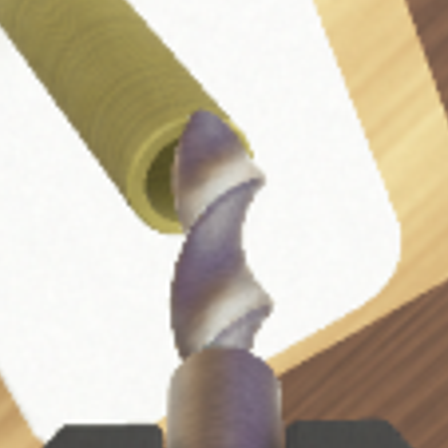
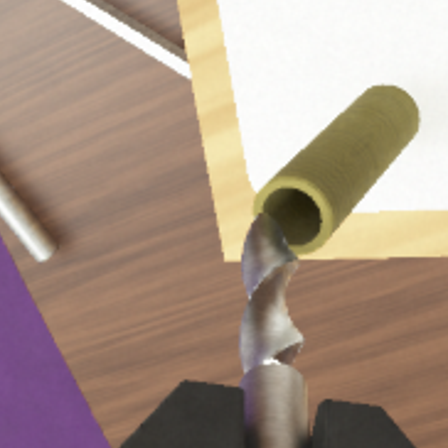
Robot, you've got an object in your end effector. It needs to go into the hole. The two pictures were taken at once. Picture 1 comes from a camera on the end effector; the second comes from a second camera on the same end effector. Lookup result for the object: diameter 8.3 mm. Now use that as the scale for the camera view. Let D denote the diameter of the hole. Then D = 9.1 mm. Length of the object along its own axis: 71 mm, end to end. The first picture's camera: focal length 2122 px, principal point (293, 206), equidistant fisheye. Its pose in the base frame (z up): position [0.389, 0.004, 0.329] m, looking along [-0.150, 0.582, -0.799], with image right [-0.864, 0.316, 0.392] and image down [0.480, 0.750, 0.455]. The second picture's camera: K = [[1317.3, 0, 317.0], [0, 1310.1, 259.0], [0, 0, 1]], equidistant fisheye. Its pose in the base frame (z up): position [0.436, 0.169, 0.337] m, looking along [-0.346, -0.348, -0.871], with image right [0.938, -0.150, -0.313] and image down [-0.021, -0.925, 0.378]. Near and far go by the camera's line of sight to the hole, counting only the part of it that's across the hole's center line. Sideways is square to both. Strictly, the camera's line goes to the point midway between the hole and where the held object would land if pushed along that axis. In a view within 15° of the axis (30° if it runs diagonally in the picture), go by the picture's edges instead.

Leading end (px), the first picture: (219, 145)
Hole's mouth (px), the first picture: (192, 177)
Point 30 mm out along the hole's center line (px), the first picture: (328, 348)
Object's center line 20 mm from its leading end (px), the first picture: (221, 257)
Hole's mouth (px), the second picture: (291, 217)
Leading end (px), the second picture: (270, 236)
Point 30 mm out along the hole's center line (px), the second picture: (211, 301)
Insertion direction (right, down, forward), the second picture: [0.31, -0.38, 0.87]
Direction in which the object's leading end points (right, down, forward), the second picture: [-0.04, -0.48, 0.88]
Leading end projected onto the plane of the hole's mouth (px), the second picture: (273, 233)
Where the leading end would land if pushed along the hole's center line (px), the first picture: (215, 140)
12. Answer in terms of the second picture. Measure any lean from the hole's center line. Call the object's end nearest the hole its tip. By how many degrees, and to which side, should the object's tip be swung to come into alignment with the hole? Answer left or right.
20 degrees, right
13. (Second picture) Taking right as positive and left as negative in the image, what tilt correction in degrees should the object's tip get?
20°
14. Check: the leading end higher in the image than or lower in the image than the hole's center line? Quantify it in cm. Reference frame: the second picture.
0.29 cm lower
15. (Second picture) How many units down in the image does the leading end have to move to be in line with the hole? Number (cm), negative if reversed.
-0.29
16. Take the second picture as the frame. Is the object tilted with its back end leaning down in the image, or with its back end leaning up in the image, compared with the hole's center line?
Down
